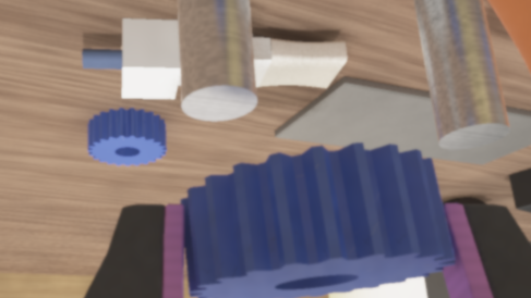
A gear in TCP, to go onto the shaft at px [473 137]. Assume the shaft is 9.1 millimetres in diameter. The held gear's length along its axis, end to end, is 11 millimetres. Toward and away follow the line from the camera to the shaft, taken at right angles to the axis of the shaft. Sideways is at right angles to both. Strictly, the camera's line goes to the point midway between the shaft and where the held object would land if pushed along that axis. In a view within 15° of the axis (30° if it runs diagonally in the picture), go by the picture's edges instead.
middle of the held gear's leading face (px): (301, 192)
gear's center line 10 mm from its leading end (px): (314, 273)
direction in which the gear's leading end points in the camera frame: [-0.09, -0.96, 0.27]
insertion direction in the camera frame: [-0.03, -0.96, 0.27]
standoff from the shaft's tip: 10 mm
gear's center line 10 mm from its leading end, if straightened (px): (309, 273)
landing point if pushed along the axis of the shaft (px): (294, 116)
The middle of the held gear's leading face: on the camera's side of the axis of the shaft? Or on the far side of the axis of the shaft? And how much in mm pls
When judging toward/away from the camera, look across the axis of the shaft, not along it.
camera's side, 19 mm
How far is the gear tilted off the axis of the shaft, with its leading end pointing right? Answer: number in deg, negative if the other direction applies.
-3
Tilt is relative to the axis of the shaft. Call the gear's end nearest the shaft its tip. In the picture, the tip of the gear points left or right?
left
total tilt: 3°
